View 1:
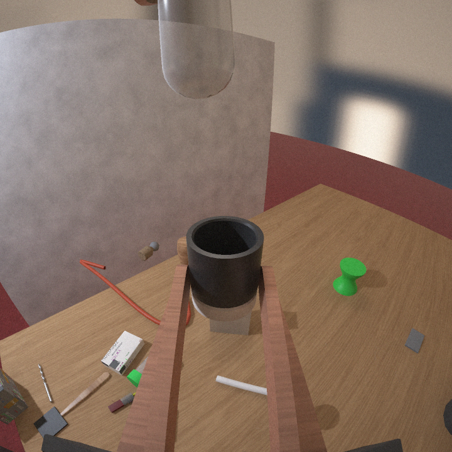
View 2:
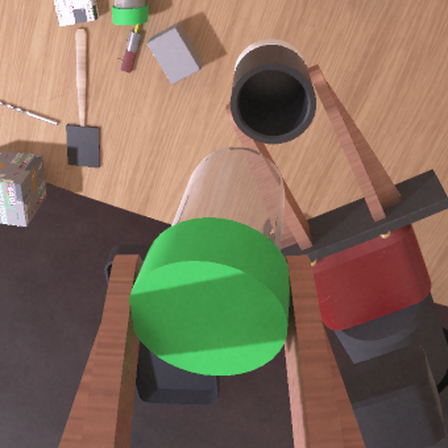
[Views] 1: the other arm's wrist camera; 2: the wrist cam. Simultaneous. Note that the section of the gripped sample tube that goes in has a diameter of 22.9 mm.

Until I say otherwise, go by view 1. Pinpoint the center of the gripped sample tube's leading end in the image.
[201, 98]

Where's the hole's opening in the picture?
[225, 234]

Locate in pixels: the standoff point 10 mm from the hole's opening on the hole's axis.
[225, 210]

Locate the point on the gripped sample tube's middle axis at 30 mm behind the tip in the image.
[195, 12]

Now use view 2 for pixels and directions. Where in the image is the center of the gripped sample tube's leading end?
[241, 172]

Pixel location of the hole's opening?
[273, 105]

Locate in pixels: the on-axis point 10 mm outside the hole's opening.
[274, 116]

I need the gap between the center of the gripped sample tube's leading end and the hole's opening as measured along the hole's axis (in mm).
48 mm

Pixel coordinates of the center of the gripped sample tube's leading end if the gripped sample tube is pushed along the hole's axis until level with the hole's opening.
[245, 103]

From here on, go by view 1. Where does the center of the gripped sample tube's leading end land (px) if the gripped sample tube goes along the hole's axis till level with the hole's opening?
[204, 228]

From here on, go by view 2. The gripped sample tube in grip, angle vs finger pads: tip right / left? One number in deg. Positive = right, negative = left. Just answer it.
9

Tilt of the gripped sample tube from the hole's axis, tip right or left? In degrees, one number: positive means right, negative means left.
5

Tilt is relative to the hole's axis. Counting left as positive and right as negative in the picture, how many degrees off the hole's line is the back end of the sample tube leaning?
5°

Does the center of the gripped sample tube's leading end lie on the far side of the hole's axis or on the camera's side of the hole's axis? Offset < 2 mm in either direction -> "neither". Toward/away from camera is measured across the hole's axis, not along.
neither

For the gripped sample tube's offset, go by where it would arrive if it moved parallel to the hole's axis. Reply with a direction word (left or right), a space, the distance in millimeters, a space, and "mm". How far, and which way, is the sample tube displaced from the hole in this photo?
left 9 mm

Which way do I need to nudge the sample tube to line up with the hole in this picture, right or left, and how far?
Right, 9 mm

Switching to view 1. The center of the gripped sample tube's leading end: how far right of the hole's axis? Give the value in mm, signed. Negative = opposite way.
-8

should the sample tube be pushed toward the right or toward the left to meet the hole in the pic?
toward the right
